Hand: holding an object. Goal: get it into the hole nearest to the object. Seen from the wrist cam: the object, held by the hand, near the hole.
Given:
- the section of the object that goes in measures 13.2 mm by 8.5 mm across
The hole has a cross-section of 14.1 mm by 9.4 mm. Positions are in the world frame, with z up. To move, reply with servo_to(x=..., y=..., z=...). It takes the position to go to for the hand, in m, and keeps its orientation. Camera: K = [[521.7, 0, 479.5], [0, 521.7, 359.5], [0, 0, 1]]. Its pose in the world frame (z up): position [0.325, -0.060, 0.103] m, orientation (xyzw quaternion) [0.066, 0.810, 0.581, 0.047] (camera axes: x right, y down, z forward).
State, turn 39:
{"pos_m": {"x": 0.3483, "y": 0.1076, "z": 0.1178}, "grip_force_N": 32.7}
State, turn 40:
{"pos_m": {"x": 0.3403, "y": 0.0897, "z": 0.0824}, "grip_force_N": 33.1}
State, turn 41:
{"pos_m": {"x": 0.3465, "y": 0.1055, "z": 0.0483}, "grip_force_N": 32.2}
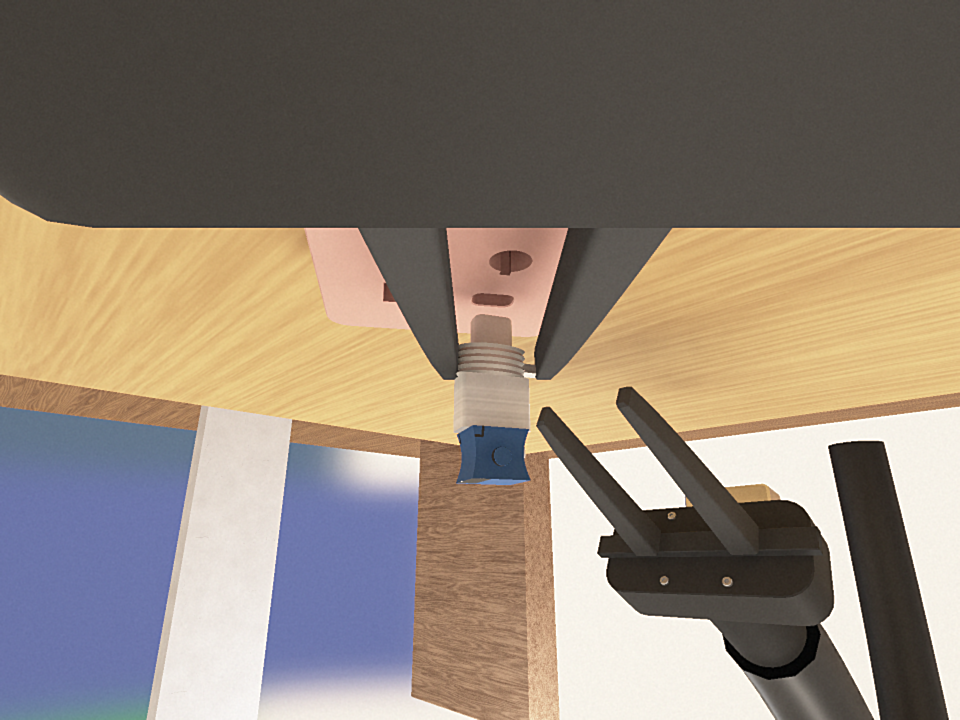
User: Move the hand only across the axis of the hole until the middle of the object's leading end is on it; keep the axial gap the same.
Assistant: servo_to(x=0.3462, y=0.1072, z=0.0483)

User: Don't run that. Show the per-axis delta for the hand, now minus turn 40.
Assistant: {"x": 0.0062, "y": 0.0158, "z": -0.0341}

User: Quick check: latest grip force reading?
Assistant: 32.2 N

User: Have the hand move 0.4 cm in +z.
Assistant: servo_to(x=0.3465, y=0.1055, z=0.0523)
